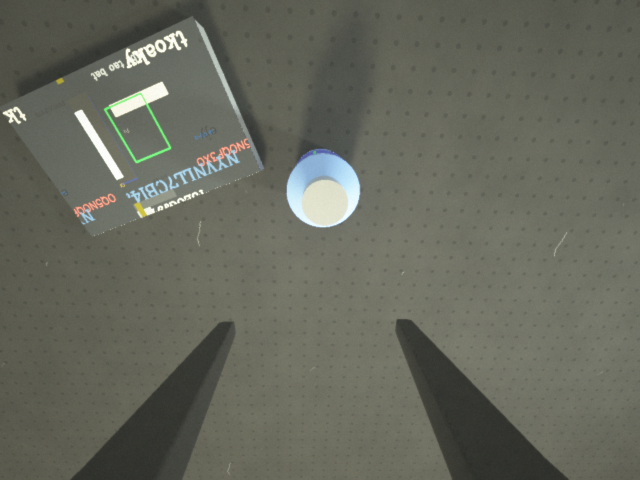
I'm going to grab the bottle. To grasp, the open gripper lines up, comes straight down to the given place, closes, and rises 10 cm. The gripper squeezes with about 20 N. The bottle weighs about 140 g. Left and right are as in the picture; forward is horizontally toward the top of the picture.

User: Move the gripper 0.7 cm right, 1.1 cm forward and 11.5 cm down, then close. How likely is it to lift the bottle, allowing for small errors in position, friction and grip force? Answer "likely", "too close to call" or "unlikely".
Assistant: too close to call

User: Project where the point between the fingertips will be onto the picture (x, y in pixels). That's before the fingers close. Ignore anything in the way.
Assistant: (323, 212)

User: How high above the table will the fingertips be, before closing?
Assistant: 7.9 cm

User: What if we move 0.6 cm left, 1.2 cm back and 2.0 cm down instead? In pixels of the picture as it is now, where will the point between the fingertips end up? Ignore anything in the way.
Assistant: (301, 319)

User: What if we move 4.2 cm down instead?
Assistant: (315, 271)
